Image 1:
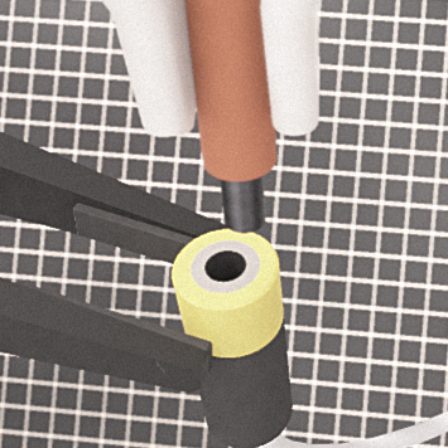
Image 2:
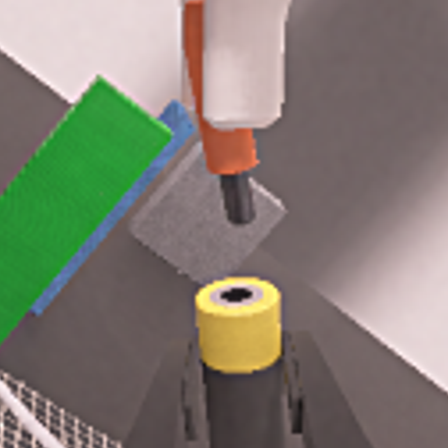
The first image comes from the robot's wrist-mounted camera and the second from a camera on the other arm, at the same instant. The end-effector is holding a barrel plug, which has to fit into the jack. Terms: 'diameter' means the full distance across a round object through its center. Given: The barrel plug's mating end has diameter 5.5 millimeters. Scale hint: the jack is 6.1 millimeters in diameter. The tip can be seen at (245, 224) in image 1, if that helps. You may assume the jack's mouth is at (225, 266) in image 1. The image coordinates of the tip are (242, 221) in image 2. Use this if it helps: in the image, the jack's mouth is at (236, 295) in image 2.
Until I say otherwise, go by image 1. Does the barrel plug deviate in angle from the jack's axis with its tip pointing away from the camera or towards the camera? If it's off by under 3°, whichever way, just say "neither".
towards
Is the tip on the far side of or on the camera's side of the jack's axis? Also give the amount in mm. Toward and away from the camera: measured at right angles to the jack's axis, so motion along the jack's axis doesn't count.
4.1 mm to the camera's side
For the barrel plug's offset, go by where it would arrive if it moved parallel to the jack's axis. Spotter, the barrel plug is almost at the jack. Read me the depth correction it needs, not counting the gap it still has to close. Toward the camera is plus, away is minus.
-4.1 mm
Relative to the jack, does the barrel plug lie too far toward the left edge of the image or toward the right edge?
It lies too far toward the right edge.
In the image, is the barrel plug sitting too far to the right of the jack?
Yes
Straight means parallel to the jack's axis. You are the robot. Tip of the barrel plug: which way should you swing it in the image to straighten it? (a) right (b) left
a
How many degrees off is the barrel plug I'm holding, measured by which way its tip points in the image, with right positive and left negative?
-2°
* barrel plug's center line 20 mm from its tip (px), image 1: (235, 98)
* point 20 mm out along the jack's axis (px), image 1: (209, 166)
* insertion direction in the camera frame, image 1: [-0.03, 0.72, 0.69]
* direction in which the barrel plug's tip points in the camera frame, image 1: [-0.05, 0.78, 0.62]
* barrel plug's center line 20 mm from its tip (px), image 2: (223, 118)
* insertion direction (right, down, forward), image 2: [0.08, 0.93, 0.36]
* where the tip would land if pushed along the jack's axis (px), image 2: (246, 282)
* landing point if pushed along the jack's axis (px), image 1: (253, 283)
